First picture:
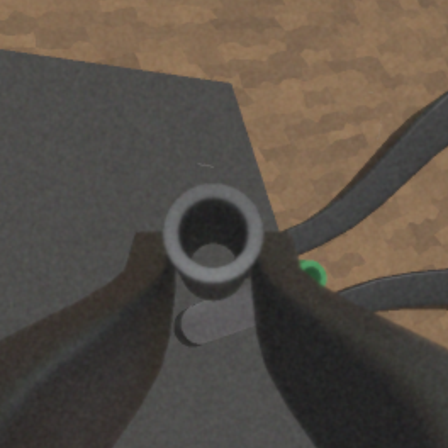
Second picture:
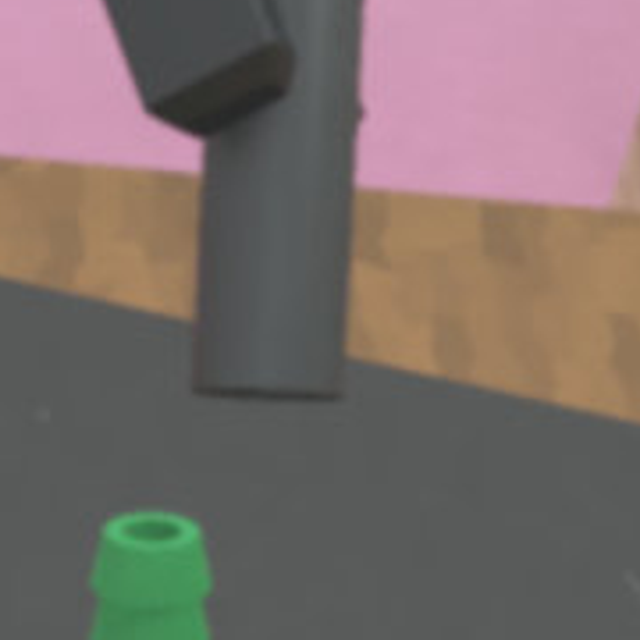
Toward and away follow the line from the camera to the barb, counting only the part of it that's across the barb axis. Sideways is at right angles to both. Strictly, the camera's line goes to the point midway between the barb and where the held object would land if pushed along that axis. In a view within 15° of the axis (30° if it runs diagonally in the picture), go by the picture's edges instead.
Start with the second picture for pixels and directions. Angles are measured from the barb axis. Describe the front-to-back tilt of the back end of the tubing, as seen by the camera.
Leaning away from the camera

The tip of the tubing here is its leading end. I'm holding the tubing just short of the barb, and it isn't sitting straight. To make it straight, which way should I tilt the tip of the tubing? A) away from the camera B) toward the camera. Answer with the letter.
A

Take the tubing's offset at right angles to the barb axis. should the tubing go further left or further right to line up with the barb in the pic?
further left

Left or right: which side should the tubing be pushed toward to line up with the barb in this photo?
left

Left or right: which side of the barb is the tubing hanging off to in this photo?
right

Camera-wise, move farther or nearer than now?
Nearer

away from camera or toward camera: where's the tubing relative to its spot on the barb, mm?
away from camera, 21 mm

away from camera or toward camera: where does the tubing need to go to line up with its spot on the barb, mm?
toward camera, 21 mm
